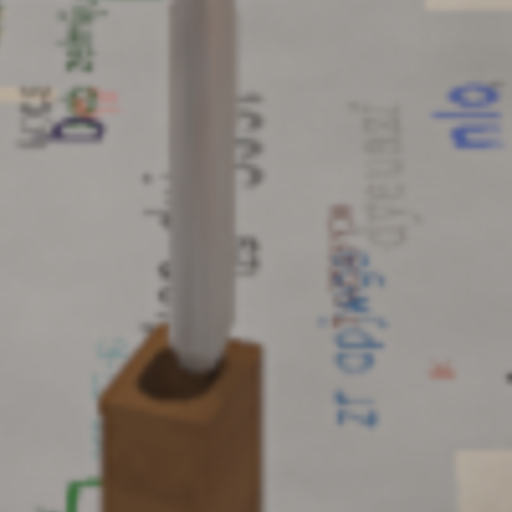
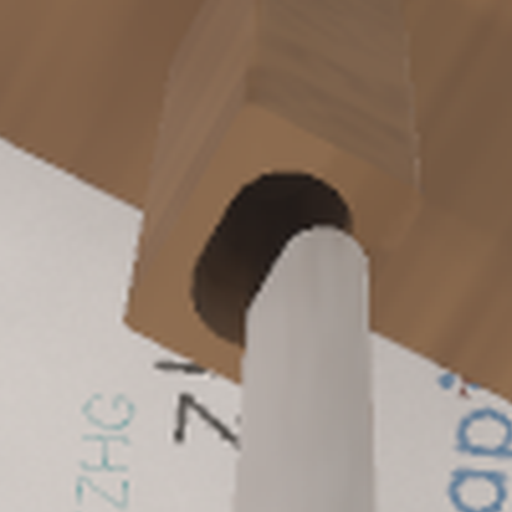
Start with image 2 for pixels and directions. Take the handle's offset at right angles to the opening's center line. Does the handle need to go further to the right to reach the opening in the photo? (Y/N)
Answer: N
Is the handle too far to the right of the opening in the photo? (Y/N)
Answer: Y
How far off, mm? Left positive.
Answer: -2.6 mm
